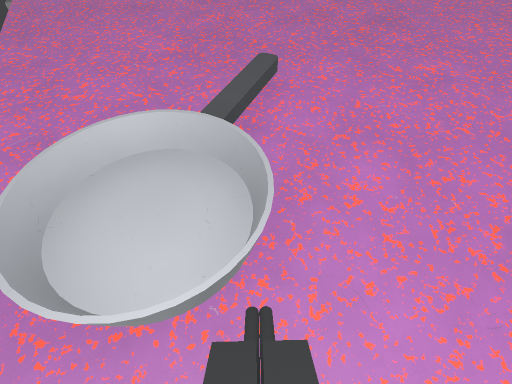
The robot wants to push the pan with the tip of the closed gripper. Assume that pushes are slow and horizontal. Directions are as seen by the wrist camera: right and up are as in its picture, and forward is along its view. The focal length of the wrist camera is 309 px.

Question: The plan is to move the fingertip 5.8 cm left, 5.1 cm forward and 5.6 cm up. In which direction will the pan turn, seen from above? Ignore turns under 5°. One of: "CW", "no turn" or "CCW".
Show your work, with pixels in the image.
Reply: The push goes from (259, 326) to (169, 206).
In the image, it goes mostly up.
The center of mass is at (158, 199). Projected to the push's height, it's at (156, 194).
The push's line passes through the center of mass.
Pushing up, through the center of mass, slides it with almost no turn.
Answer: no turn

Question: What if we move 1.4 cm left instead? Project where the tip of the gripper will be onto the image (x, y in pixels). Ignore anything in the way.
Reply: (231, 326)

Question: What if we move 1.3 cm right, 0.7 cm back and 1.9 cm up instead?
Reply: (288, 292)

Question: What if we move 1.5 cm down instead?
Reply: (259, 358)

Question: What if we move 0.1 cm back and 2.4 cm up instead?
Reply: (259, 278)

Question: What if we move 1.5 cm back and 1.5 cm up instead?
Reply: (259, 305)

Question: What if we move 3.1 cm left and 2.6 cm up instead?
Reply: (194, 273)

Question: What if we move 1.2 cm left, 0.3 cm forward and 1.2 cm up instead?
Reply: (235, 300)
